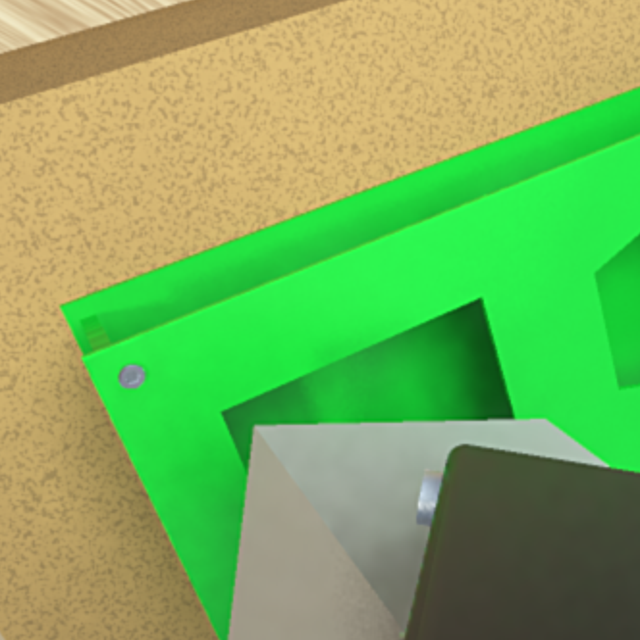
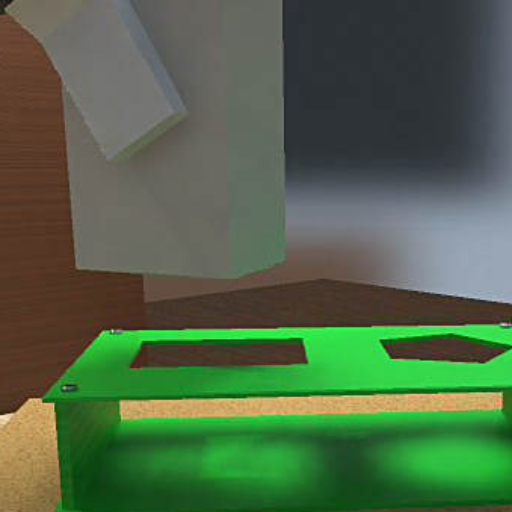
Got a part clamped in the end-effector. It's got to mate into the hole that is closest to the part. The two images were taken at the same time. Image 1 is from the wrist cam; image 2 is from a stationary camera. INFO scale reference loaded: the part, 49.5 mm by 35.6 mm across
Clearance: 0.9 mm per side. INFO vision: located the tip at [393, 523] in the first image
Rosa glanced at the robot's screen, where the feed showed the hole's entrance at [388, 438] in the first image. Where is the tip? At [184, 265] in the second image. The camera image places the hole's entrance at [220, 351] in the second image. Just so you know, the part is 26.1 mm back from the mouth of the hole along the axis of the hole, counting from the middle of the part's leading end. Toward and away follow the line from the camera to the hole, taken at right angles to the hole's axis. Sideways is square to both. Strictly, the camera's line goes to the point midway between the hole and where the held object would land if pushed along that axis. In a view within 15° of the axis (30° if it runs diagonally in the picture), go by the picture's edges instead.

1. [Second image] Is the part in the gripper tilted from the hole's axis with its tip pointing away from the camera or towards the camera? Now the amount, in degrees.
Away, 2°
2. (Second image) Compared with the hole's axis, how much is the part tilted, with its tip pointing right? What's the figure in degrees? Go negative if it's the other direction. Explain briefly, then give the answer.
Tip at [184, 265]
50 mm back along its center line: [176, 86]
If it were straight, that would be at [176, 87]
The difference has a component of 0.5 px left
At about 3.63 px/mm, that's 0.5 / 3.63 = 0.1 mm
Its back end leans asin(0.1 / 50) = 0° that way
Answer: 0
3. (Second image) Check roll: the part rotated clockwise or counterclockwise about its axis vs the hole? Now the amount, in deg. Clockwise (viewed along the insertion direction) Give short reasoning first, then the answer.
Across its tip, its midline runs from [114, 260] to [258, 270]
Matched to the hole, that would run from [99, 266] to [267, 264]
So it's rolled about 26° clockwise
Answer: Clockwise, 26°
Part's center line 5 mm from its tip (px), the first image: [406, 538]
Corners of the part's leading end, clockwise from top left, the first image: [255, 427], [541, 420], [504, 600], [230, 637]
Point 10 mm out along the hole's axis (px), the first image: [409, 458]
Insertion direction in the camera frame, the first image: [-0.49, -0.30, 0.82]
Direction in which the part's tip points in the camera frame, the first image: [-0.50, -0.34, 0.80]
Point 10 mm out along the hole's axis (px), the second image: [219, 319]
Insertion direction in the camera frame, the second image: [0.00, 0.97, 0.23]
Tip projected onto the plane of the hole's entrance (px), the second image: [187, 352]
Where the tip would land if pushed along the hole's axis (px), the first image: [339, 460]
